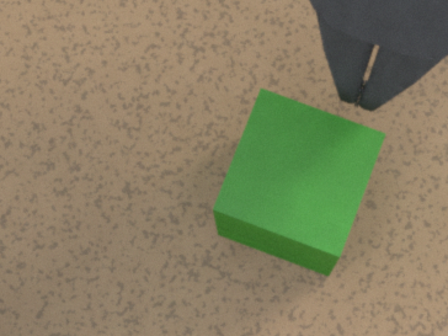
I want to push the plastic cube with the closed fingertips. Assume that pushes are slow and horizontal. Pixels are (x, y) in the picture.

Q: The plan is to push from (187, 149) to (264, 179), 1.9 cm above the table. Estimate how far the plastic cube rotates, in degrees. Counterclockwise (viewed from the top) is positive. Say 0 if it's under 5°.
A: 0
